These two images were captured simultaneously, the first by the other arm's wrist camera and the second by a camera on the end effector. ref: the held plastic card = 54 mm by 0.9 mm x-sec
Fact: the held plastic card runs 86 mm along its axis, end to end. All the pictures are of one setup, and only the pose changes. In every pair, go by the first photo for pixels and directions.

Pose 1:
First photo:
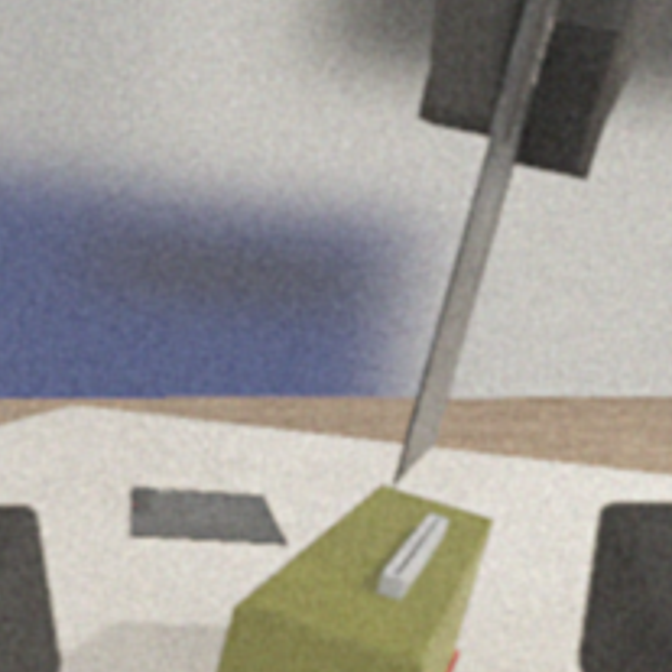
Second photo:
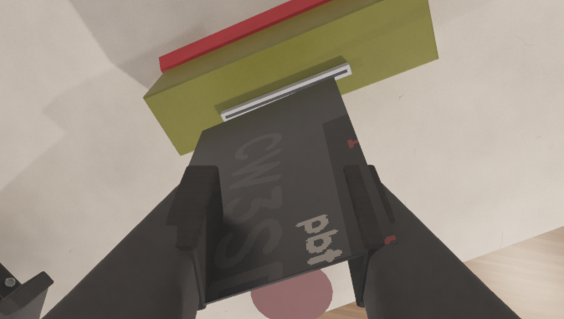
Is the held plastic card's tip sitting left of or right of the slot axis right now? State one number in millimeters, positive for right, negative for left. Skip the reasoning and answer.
-5.1
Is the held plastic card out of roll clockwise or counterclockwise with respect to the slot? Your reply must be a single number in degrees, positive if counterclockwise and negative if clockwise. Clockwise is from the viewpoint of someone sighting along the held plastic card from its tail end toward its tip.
+1
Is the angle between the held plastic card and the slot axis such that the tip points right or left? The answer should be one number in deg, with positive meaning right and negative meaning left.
0
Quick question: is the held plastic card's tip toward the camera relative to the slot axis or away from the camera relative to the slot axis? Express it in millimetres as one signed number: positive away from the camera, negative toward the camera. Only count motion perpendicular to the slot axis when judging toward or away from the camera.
-5.2
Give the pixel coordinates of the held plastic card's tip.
(415,462)

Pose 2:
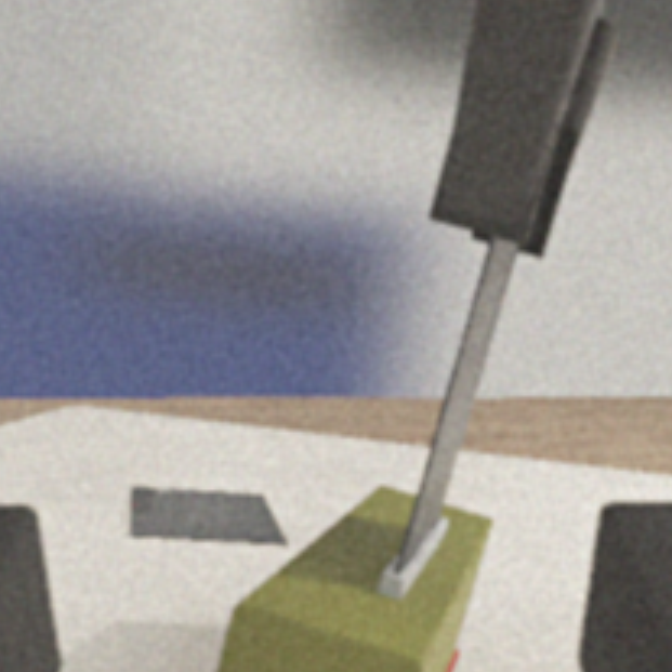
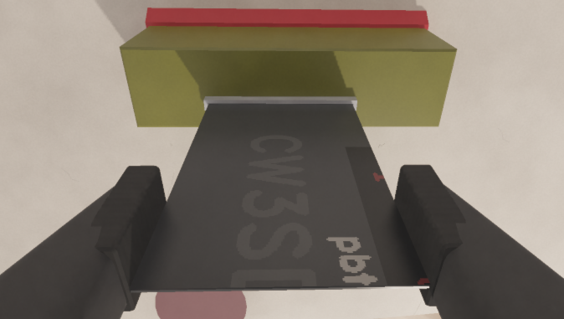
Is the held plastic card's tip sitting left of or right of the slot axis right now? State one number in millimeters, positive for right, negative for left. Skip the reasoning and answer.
0.0
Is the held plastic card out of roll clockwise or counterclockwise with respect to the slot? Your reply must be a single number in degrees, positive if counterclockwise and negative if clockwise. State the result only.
0
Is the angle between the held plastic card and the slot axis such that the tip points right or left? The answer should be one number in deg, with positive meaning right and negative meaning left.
0
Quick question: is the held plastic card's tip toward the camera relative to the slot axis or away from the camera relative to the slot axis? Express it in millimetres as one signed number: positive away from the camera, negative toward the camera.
0.0
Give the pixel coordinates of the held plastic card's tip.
(419,542)

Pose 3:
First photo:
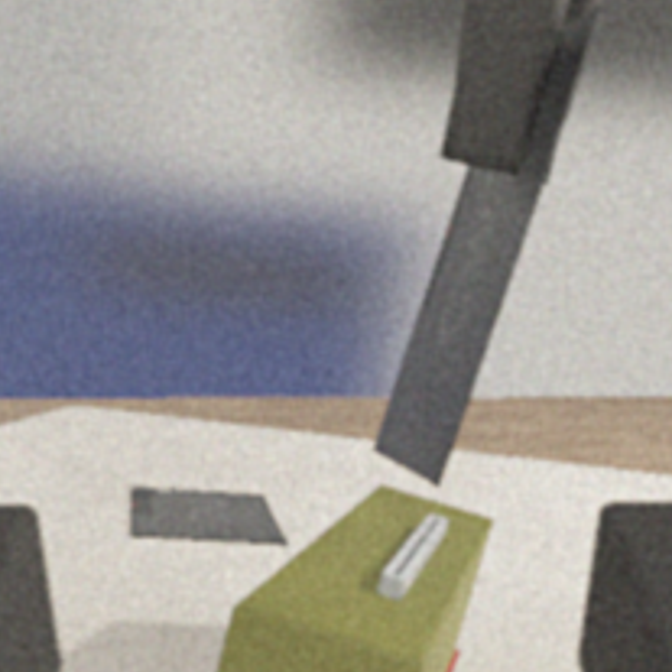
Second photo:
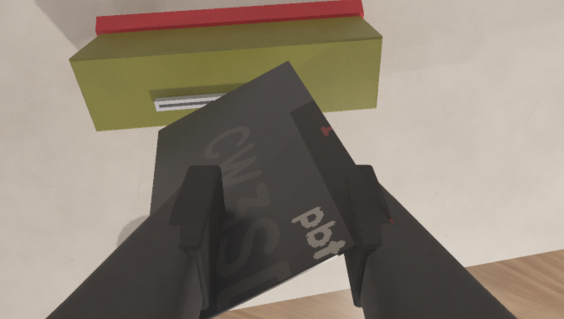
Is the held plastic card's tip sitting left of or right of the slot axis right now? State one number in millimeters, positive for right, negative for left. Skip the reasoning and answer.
-7.5
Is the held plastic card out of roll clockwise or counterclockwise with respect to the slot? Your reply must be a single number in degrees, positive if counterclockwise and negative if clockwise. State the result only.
+22
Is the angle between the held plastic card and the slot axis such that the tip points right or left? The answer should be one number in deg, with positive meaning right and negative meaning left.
-3
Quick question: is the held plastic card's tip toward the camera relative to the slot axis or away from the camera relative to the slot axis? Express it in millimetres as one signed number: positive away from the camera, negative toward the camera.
+1.2
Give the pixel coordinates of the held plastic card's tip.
(401,467)

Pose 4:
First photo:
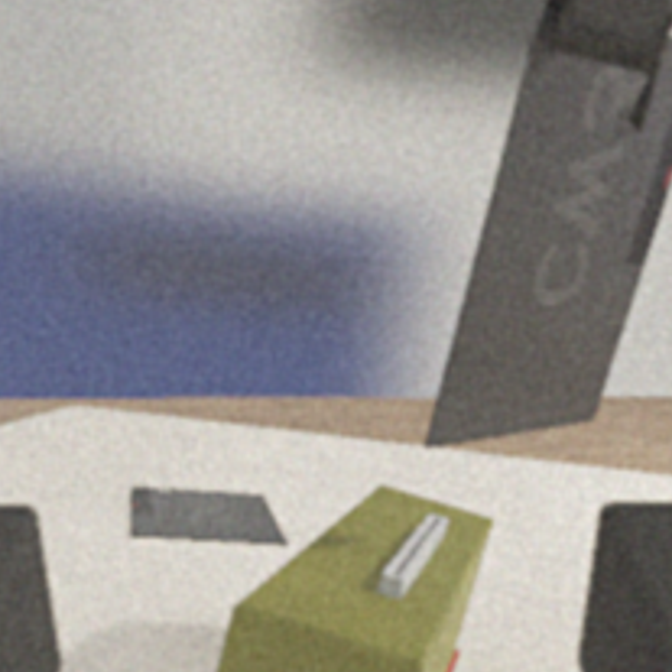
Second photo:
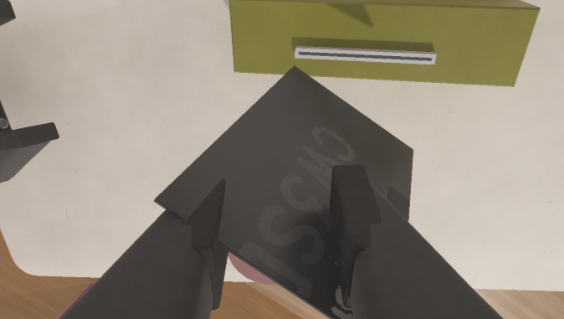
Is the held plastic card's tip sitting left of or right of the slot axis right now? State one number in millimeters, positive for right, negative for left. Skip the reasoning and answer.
+11.9
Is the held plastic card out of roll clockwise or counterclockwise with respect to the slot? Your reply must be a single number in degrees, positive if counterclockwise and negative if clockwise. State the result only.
-30
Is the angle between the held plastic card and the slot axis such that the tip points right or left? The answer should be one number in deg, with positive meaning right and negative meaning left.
+1
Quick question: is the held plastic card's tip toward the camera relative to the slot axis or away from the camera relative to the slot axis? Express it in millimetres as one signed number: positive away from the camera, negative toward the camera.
-4.0
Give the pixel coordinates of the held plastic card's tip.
(516,434)

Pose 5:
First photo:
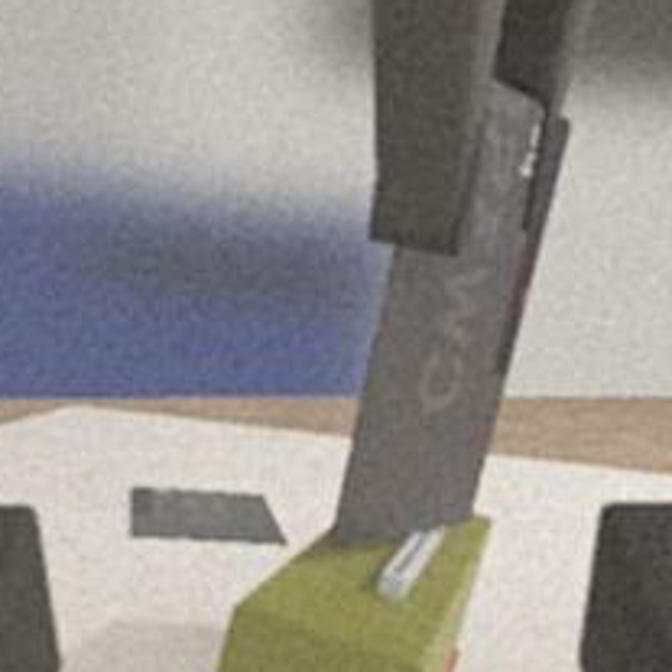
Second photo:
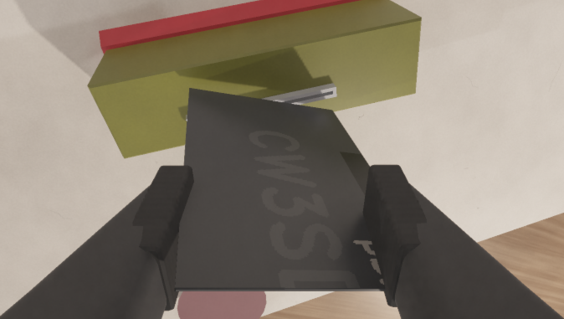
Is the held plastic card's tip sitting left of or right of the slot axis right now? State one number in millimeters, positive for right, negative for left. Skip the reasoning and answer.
-3.2
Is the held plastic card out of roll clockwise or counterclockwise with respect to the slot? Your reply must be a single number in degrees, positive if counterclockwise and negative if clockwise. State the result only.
-22
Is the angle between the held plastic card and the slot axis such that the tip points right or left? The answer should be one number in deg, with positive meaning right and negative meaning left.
+2
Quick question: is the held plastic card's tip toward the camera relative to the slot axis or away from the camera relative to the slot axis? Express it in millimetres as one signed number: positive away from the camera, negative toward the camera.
+1.3
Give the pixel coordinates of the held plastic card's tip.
(405,533)

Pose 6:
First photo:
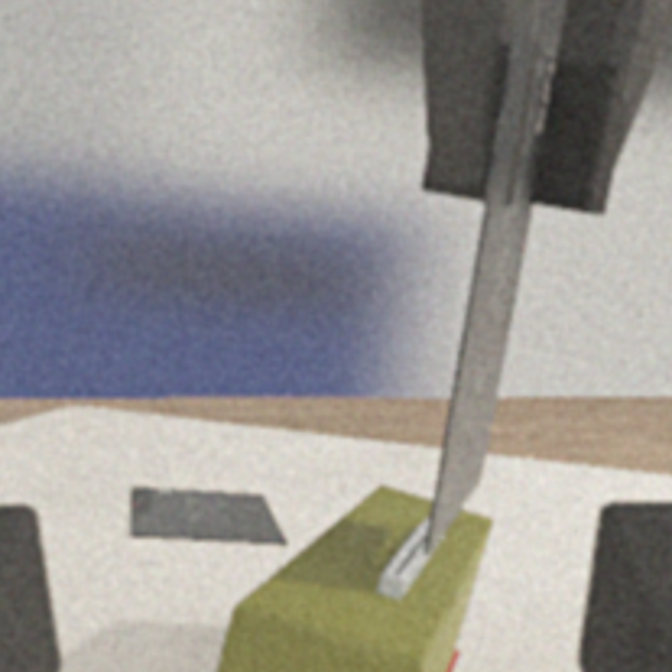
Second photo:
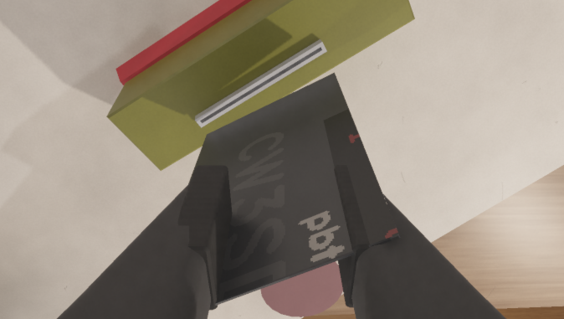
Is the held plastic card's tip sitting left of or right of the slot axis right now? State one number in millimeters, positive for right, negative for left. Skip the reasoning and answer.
+5.2
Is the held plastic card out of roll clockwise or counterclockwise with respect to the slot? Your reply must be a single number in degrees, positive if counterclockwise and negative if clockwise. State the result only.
-3
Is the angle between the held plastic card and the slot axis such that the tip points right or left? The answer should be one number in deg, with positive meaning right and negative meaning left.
+6
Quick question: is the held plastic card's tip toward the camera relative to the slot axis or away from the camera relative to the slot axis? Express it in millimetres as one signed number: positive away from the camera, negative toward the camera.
-0.5
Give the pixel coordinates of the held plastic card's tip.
(455,514)
